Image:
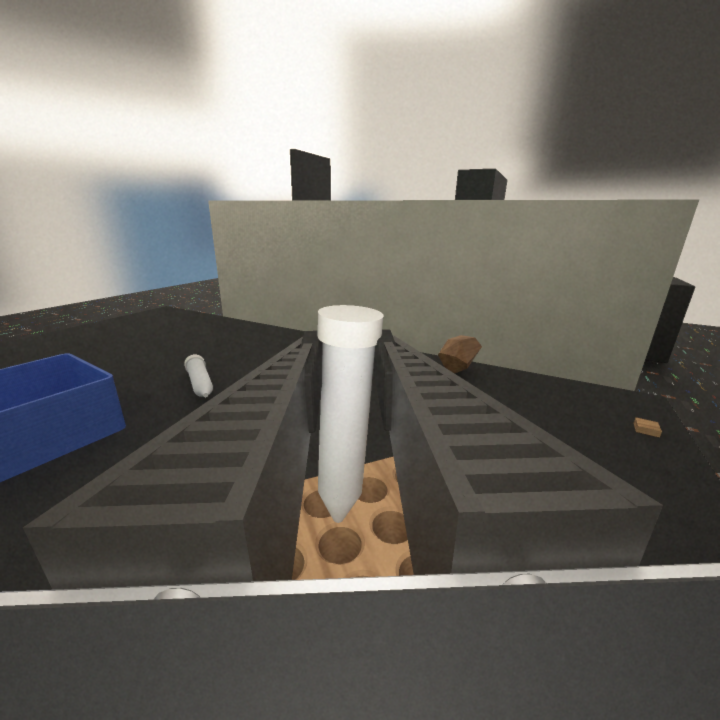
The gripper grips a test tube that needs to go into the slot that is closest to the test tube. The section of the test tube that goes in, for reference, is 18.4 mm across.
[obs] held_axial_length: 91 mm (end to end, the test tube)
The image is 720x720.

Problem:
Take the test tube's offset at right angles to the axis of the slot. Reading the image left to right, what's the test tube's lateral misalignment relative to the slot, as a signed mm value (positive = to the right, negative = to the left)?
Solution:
-0.8 mm

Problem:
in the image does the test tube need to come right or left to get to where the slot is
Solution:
right

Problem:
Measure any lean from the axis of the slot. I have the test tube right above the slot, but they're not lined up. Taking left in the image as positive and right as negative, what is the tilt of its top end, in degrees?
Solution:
-3°

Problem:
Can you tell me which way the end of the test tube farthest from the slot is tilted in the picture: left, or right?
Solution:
Right
